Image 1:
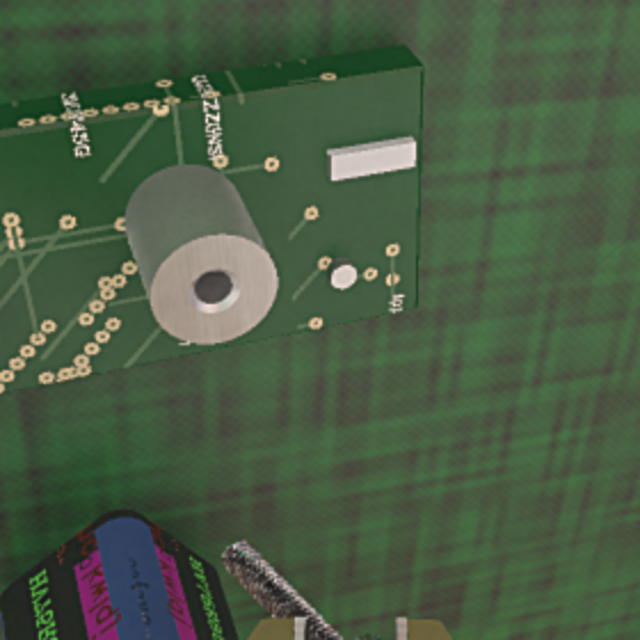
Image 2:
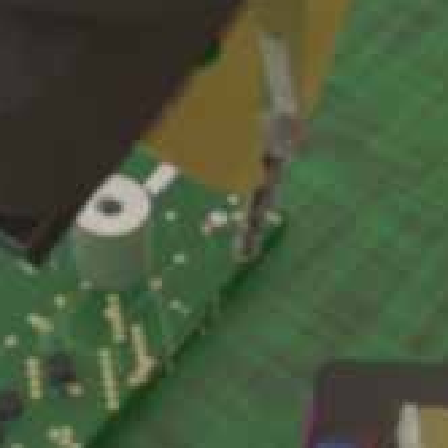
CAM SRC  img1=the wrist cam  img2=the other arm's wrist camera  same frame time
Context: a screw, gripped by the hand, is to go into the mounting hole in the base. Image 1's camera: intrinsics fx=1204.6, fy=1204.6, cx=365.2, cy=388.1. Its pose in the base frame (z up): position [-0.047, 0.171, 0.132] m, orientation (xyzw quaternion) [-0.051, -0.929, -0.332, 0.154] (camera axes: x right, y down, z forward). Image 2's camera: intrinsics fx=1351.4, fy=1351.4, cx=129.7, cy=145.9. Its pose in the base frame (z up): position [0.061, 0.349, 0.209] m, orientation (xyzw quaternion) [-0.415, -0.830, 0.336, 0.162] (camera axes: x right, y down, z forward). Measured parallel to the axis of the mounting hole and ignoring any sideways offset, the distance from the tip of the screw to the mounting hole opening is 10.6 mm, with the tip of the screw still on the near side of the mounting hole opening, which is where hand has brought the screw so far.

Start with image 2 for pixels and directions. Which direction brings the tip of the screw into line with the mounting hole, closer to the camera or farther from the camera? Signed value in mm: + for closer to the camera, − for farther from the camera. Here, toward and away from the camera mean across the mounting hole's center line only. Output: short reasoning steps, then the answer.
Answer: Image 2: tip at (244, 251), mounting hole at (110, 204)
Image 1: tip at (234, 553), mounting hole at (214, 291)
Let g be the gap along the axis, d the offset away from image 2's camera, and s the offset to the right in image 2
s ≈ 23.4 mm
In image 2 it looks -8.6 mm out along the axis: 0.66 g + 0.75 d - 0.05 s = -8.6
In image 1 it looks 29.5 mm out along the axis: 0.58 g - 0.28 d + 0.76 s = 29.5
Solving: g = 10.8 mm, d = -19.4 mm
=> -19.4
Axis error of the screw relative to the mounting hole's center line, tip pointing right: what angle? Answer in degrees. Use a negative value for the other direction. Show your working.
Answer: Tip at (244, 251)
20 mm back along its center line: (275, 150)
If it were straight, that would be at (250, 170)
The difference has a component of 26.1 px right
At about 6.36 px/mm, that's 26.1 / 6.36 = 4.1 mm
Its back end leans asin(4.1 / 20) = 12° that way, so its tip points left
=> -12
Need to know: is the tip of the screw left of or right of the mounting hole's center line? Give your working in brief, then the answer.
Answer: Tip at (244, 251), mounting hole at (110, 204)
Gap along the axis ≈ 10.6 mm
Pushed straight in, it lands at (240, 291)
Its miss has a component of 132.0 px right
Scale that way ≈ 5.63 px/mm
Offset = 132.0 / 5.63 = 23.4 mm
=> Right
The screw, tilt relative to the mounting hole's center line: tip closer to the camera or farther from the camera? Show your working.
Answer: Tip at (244, 251)
20 mm back along its center line: (275, 150)
If it were straight, that would be at (250, 170)
The difference has a component of 26.2 px farther from the camera
At about 4.62 px/mm, that's 26.2 / 4.62 = 5.7 mm
Its back end leans asin(5.7 / 20) = 17° that way, so its tip points closer to the camera
=> Closer
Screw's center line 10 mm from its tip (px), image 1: (284, 604)
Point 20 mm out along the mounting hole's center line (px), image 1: (261, 402)
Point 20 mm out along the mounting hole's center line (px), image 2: (108, 127)
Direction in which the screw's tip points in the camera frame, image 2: [-0.21, 0.85, 0.49]
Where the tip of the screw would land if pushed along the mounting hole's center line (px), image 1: (214, 493)
